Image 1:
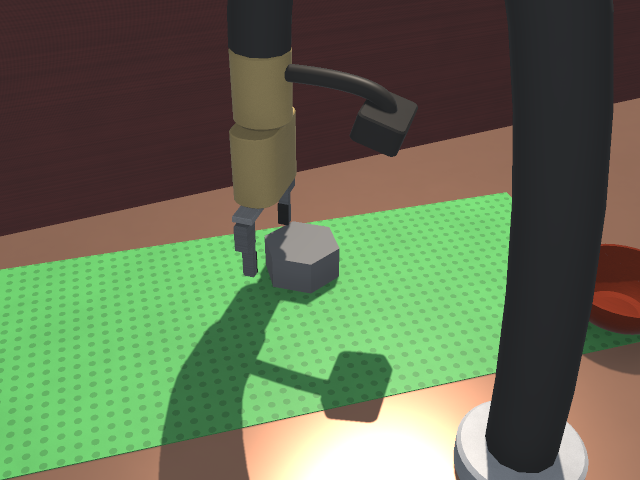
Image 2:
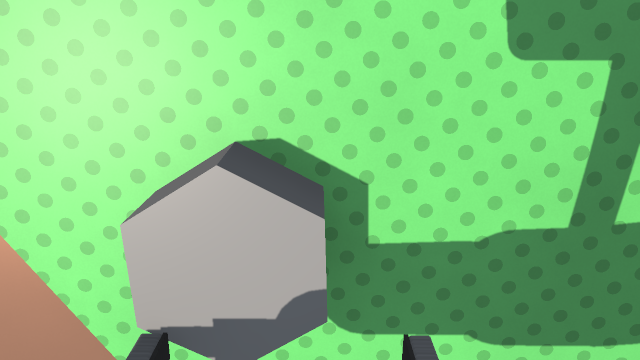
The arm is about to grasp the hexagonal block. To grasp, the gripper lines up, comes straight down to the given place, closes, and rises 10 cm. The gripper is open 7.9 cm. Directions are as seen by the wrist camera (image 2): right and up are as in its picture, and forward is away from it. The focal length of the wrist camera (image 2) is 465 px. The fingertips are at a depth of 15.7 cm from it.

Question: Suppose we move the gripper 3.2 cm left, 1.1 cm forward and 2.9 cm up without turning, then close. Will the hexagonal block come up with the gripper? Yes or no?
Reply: No

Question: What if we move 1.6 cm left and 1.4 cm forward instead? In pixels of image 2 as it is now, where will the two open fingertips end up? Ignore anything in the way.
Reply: [137, 332] and [352, 333]
